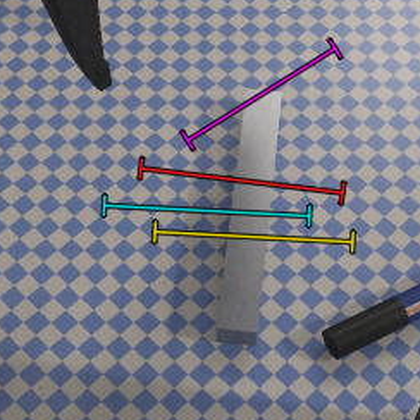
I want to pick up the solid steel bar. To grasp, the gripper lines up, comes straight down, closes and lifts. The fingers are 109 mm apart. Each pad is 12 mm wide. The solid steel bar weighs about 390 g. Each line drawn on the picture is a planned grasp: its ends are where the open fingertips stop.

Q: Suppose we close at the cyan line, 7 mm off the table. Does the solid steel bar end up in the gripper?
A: Yes
